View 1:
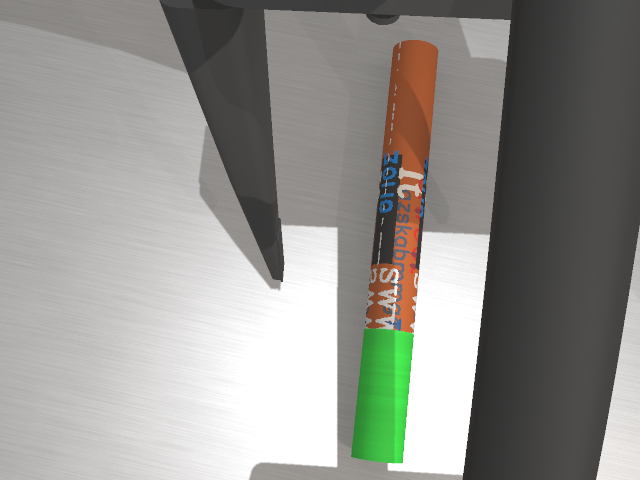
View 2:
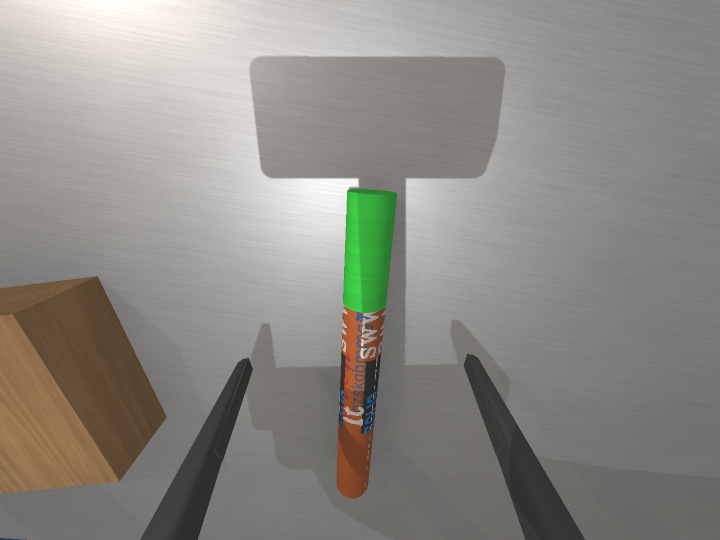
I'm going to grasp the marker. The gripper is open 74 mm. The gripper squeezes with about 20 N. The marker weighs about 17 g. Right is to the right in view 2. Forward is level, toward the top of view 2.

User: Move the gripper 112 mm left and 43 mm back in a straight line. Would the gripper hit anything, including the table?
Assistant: Yes
